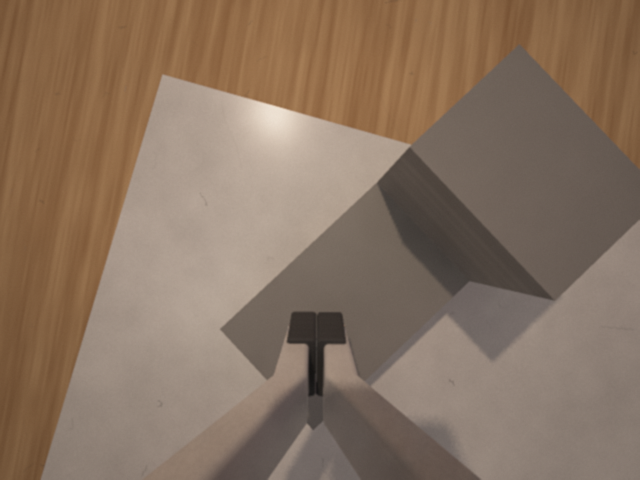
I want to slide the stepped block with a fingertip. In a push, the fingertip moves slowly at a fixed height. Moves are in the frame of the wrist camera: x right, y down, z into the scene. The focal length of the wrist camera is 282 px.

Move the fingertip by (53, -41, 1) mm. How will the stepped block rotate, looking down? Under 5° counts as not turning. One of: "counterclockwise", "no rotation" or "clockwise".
no rotation

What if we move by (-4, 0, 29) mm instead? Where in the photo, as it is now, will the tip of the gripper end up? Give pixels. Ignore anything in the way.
(307, 315)

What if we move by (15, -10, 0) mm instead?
(361, 308)
